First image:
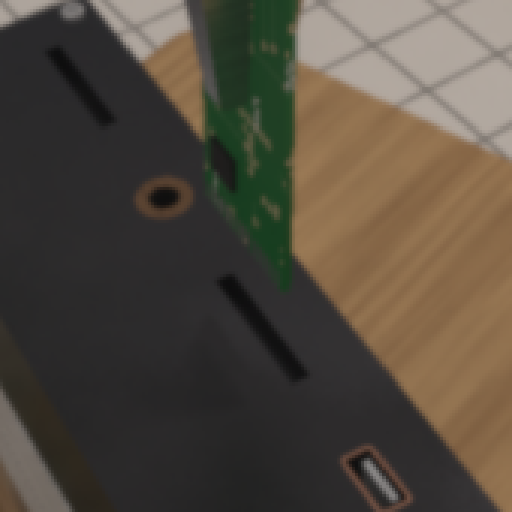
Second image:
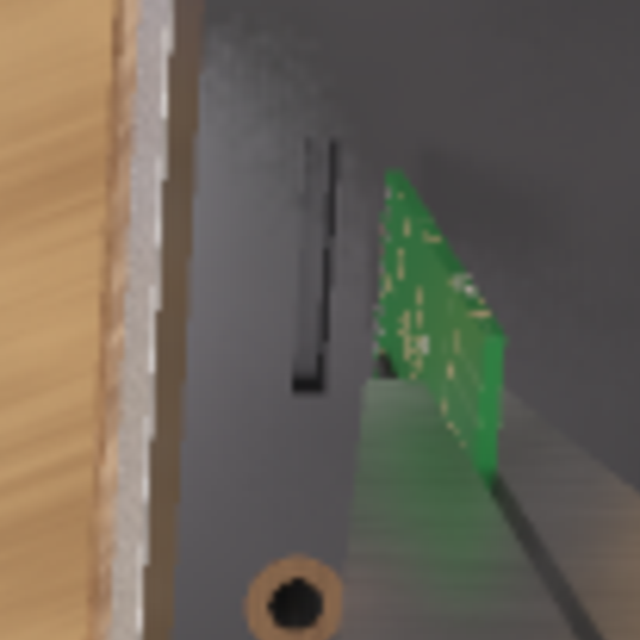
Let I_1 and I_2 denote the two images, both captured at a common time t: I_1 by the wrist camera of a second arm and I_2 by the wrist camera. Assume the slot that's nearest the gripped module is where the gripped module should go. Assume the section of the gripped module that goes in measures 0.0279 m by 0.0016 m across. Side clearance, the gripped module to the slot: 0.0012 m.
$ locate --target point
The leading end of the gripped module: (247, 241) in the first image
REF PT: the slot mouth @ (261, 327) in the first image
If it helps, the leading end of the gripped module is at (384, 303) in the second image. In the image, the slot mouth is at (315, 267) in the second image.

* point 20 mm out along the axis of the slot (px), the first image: (255, 251)
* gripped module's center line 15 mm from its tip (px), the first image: (246, 174)
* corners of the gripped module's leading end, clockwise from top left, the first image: (206, 195), (214, 192), (291, 291), (282, 294)
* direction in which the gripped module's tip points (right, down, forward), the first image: [0.03, 0.63, 0.78]
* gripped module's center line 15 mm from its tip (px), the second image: (404, 347)
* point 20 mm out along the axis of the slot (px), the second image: (343, 315)
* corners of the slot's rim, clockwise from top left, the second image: (306, 137), (339, 139), (324, 394), (291, 393)
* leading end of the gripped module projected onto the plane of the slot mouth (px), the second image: (342, 240)
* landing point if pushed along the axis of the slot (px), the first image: (255, 344)

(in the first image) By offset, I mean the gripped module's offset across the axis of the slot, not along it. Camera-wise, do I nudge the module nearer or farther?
farther

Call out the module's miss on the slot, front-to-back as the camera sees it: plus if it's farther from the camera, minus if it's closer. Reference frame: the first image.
-4.2 mm

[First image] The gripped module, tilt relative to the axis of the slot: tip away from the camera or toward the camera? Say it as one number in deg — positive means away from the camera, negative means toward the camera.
-1.7

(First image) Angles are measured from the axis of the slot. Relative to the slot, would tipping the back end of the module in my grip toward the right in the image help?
No

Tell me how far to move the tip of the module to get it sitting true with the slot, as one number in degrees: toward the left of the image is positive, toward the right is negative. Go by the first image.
-3.1°

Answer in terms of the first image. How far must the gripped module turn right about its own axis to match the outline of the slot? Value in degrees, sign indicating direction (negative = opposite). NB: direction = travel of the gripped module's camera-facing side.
0.3

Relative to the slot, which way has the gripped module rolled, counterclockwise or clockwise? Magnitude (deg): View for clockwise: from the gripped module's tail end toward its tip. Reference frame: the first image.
0.3 deg clockwise

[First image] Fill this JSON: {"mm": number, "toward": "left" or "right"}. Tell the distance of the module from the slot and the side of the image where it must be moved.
{"mm": 1.3, "toward": "right"}

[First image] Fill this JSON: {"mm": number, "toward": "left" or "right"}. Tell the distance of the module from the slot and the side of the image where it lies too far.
{"mm": 1.3, "toward": "left"}
